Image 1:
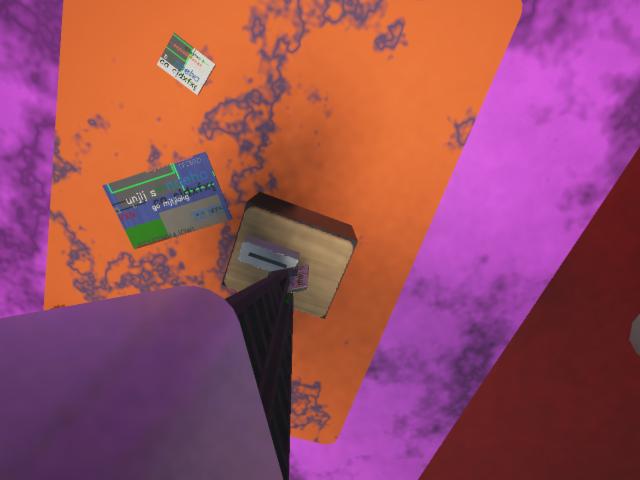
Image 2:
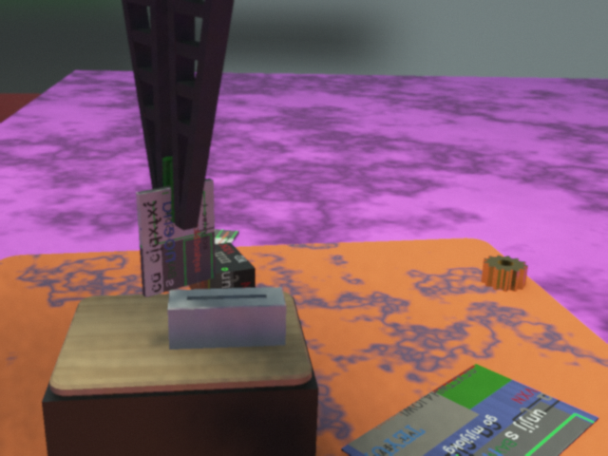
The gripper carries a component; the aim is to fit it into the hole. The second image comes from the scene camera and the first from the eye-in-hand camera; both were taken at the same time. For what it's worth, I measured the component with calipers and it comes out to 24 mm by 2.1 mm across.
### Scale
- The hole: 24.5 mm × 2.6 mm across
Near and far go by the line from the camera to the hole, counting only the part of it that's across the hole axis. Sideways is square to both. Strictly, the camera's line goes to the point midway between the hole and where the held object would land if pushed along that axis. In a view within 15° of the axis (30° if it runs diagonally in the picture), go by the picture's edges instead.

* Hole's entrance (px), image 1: (267, 260)
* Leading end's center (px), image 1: (289, 269)
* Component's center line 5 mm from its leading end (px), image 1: (288, 272)
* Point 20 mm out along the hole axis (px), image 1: (261, 273)
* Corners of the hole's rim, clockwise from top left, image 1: (249, 251), (287, 264), (285, 268), (248, 255)
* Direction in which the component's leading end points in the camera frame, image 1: [-0.01, -0.27, 0.96]
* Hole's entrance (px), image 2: (227, 297)
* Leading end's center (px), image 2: (180, 286)
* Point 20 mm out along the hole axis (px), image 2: (226, 236)
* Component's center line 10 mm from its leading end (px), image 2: (178, 256)
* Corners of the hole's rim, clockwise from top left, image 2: (186, 296), (266, 294), (266, 297), (186, 300)
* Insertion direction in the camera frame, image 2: [-0.03, 0.94, 0.34]
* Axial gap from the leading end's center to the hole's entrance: 4.4 mm
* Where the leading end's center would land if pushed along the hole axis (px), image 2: (180, 299)
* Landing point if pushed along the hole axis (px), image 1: (289, 266)
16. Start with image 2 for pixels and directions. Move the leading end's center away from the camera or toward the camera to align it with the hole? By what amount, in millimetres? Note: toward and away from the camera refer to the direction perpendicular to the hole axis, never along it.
0.7 mm away
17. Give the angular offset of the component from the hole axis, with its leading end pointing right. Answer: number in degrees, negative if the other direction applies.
1
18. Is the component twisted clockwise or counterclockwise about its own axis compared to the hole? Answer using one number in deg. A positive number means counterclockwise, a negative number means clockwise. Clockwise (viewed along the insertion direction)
31
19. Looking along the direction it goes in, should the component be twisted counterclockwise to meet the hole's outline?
No.
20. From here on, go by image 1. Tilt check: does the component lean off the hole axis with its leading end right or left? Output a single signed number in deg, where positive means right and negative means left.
-1
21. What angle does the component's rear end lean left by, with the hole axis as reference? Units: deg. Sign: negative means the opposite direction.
-1
